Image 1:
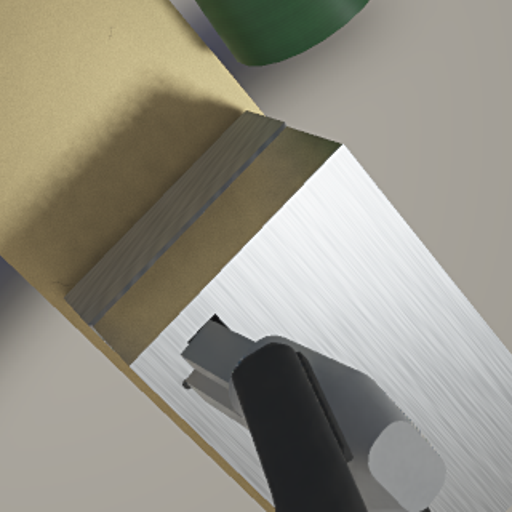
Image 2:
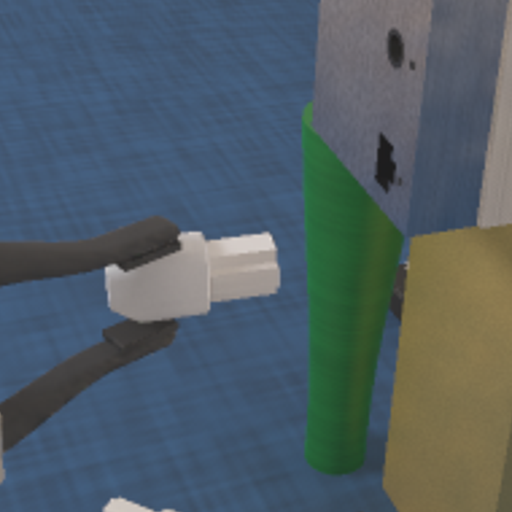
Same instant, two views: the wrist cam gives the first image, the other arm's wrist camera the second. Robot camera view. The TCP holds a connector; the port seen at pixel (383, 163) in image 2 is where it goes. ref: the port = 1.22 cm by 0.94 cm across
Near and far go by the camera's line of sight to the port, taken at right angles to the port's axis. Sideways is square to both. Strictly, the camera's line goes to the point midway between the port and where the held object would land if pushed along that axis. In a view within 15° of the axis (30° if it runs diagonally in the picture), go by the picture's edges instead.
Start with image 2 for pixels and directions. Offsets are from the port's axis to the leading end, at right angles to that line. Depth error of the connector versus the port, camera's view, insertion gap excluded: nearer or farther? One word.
farther
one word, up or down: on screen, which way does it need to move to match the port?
up
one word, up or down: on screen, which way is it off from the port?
down
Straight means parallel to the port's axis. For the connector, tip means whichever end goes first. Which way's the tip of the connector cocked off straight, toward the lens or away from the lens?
Toward
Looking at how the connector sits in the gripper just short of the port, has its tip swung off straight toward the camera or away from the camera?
Its tip has swung 8° toward the camera.
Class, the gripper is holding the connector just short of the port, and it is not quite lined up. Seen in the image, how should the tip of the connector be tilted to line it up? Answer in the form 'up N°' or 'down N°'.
up 2°
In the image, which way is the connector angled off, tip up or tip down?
Tip down
